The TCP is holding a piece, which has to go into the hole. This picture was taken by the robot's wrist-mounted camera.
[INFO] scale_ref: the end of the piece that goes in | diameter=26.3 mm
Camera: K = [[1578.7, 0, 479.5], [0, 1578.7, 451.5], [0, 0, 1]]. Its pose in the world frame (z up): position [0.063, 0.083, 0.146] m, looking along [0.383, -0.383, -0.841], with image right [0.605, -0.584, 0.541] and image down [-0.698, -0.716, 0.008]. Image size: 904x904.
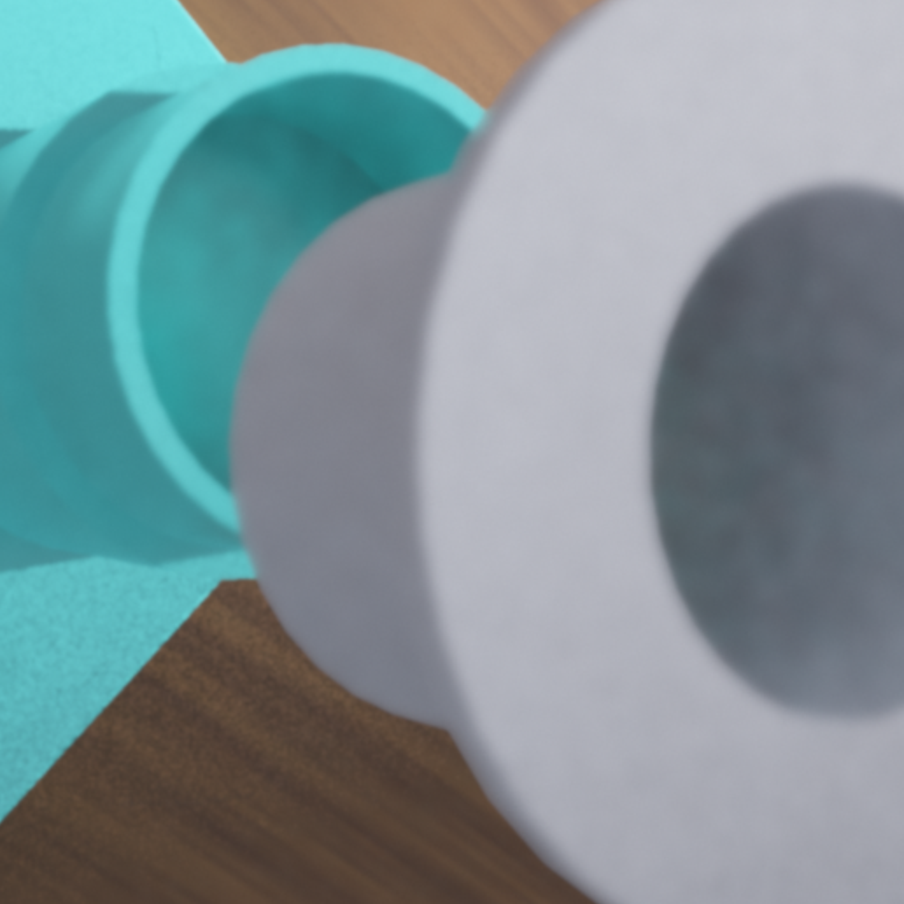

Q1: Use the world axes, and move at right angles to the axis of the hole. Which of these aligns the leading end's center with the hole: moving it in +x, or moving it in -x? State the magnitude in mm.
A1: +x, 6.9 mm
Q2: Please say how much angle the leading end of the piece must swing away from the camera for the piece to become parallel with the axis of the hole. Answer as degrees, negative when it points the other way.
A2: -0.8
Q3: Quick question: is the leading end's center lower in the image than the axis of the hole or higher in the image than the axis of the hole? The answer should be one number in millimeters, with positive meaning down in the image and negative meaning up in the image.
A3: +8.1
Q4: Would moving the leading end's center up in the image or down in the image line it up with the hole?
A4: Up
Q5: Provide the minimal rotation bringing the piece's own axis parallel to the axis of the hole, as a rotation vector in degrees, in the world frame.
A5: [1, 0, 0]
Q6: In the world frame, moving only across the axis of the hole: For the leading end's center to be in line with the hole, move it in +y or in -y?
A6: +y
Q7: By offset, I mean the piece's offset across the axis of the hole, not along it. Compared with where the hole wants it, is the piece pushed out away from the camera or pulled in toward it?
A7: Pulled in
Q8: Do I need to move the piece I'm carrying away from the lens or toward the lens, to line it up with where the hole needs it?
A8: I need to move it away from the lens.
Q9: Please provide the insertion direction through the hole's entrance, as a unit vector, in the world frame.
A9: [0.00, 0.00, -1.00]
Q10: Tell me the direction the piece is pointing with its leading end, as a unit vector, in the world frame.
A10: [0.00, -0.02, -1.00]
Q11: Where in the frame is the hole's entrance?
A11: (359, 305)
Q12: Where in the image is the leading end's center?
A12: (484, 452)
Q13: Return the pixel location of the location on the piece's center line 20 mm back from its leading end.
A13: (767, 451)
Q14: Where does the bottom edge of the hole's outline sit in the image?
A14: (375, 537)
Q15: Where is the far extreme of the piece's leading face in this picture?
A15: (694, 430)
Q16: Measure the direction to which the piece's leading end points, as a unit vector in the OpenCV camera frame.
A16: [-0.53, 0.00, 0.85]
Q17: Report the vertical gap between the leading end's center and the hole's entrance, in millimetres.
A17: 15.7 mm
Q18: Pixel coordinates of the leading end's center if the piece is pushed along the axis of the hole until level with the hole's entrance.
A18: (333, 449)
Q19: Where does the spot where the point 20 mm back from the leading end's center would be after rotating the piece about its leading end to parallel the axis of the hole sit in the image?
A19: (773, 456)
